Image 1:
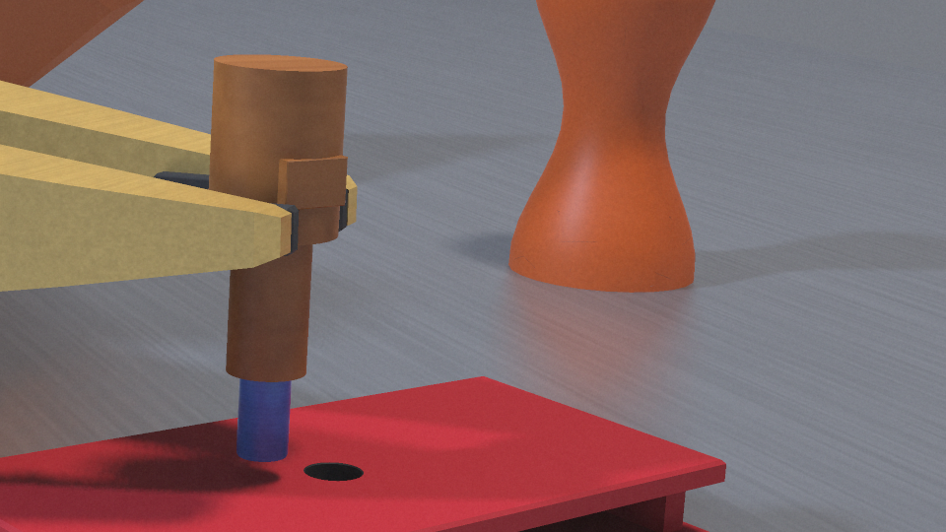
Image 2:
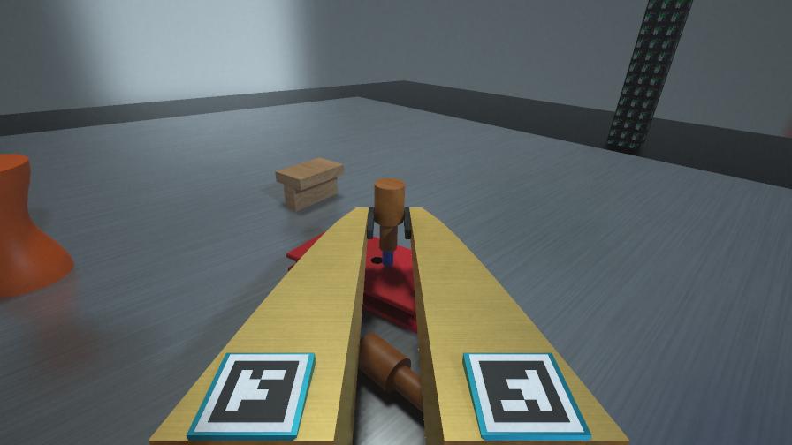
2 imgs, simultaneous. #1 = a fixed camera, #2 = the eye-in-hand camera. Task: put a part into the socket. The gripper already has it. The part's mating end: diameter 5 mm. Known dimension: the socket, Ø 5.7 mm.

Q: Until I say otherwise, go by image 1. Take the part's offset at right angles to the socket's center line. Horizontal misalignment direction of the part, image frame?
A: left

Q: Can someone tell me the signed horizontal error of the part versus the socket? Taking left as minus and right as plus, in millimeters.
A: -7.0 mm

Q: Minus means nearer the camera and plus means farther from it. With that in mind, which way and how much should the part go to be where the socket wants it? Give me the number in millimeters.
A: +2.7 mm
